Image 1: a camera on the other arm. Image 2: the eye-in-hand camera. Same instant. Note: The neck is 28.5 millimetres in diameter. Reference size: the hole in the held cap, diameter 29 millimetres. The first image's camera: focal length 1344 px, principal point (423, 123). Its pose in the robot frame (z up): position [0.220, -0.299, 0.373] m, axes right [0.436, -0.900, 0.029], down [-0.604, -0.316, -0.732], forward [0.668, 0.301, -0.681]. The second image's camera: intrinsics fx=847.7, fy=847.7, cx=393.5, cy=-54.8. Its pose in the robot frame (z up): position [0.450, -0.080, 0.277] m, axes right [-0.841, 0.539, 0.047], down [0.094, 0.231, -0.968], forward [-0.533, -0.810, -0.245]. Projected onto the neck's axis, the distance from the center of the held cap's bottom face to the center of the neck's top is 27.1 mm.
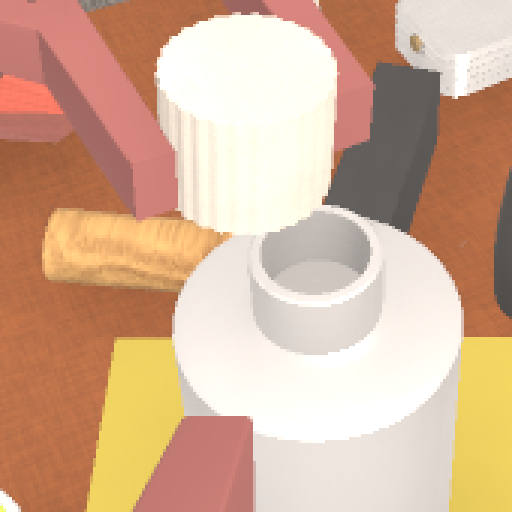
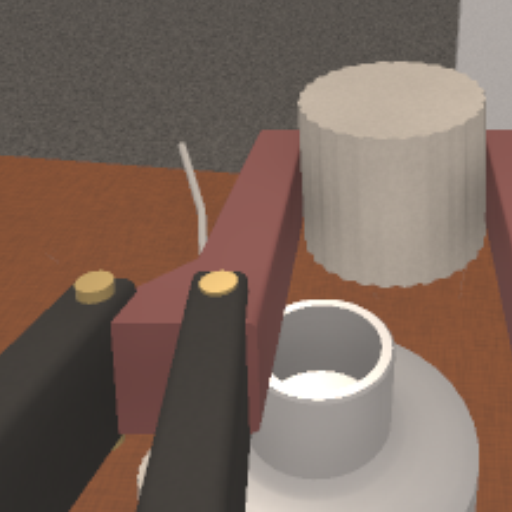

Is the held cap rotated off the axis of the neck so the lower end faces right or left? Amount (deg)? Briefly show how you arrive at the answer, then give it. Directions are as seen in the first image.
Lower end at (246, 174)
20 mm back along its center line: (247, 95)
If it were straight, that would be at (240, 97)
The difference has a component of 7.2 px right
At about 5.51 px/mm, that's 7.2 / 5.51 = 1.3 mm
Its back end leans asin(1.3 / 20) = 4° that way, so its lower end points left
Answer: 4° left

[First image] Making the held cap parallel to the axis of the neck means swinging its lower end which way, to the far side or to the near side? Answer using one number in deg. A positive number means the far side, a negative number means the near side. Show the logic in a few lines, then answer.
If it were straight, the held cap would be seen about 45° from end-on
It's seen about 46° from end-on
Its back end leans 46 - 45 = 1° to the far side, so its lower end points to the near side
Answer: 1

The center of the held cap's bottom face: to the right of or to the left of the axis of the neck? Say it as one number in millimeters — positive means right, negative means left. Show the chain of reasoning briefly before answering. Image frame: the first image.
Lower end at (246, 174), neck at (315, 251)
Gap along the axis ≈ 27.1 mm
Pushed straight on, it lands at (254, 267)
Its miss has a component of 62.0 px left
Scale that way ≈ 4.84 px/mm
Offset = 62.0 / 4.84 = 12.8 mm
Answer: -12.8

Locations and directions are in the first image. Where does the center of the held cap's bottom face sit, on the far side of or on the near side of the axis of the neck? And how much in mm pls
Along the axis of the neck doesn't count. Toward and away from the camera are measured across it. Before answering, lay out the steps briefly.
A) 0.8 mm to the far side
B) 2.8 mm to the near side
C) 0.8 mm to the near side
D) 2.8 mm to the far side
The first image: lower end at (246, 174), neck at (315, 251)
The second image: lower end at (395, 230), neck at (321, 345)
Let g be the gap along the axis, d the offset away from the first image's camera, and s the offset to the right in the first image
s ≈ -12.8 mm
In the first image it looks 15.5 mm out along the axis: 0.66 g + 0.75 d + 0.03 s = 15.5
In the second image it looks 18.7 mm out along the axis: 0.77 g - 0.56 d + 0.3 s = 18.7
Solving: g = 27.2 mm, d = -2.8 mm
Answer: B
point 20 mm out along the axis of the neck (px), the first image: (313, 184)
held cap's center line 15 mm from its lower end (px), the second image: (393, 155)
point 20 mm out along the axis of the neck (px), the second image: (324, 253)
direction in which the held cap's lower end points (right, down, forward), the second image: [0.02, 0.97, 0.24]
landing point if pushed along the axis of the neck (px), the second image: (388, 357)

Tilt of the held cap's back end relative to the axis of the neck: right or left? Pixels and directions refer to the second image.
left

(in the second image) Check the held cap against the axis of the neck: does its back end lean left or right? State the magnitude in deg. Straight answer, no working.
4° left
